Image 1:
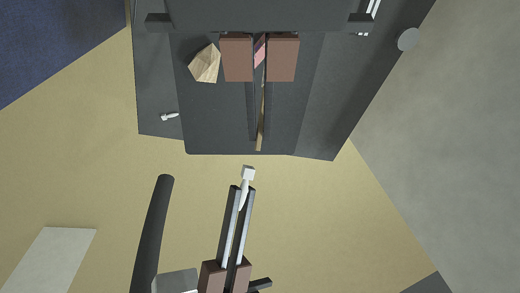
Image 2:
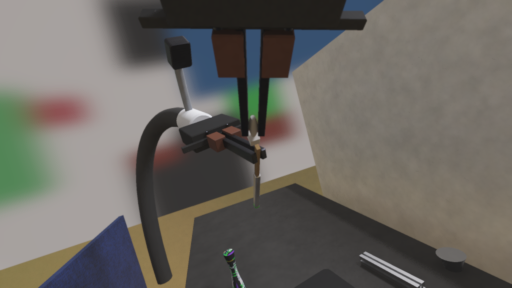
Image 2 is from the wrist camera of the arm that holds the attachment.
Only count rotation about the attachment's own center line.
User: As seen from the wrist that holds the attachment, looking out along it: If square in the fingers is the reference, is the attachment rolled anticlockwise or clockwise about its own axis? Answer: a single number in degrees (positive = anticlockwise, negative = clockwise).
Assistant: 20

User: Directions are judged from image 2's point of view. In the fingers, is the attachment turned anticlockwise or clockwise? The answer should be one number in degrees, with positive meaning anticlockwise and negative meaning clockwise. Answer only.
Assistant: 20
